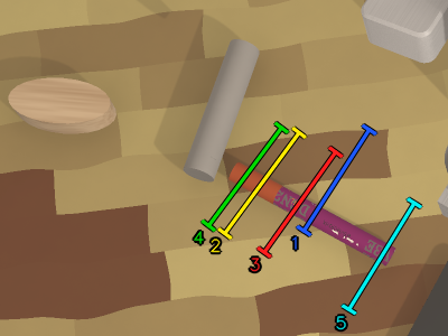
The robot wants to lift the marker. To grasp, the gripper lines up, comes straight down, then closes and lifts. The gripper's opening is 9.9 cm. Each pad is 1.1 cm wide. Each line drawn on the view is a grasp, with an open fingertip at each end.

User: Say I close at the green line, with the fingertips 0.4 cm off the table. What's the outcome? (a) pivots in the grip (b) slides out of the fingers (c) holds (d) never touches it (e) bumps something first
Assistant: c
